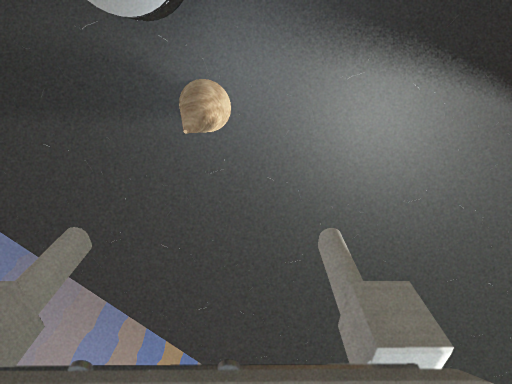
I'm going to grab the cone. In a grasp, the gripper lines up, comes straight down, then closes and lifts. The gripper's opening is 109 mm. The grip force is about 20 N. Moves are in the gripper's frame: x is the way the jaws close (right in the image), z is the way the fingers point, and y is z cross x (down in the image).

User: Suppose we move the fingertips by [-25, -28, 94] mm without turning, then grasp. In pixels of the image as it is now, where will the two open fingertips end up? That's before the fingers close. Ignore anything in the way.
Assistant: [114, 127] and [261, 128]

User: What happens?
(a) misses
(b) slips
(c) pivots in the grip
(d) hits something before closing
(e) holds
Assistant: e

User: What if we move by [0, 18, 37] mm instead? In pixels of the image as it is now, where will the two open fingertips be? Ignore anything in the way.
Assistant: [131, 221] and [301, 222]

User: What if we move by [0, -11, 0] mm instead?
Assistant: [84, 219] and [320, 219]

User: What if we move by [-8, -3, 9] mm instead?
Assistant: [82, 221] and [298, 222]

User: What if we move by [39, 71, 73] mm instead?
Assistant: [207, 248] and [332, 248]
